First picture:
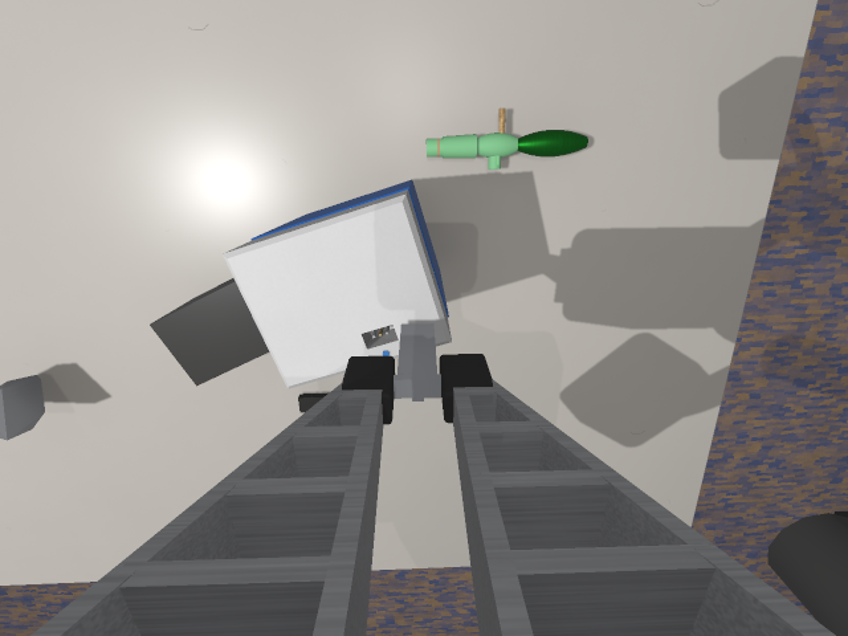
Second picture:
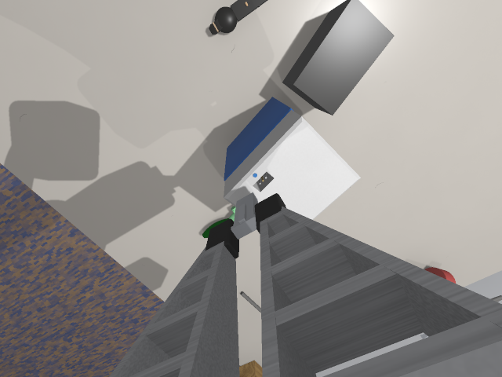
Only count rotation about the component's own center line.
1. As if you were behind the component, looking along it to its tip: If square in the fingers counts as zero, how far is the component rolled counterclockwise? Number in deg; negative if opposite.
0
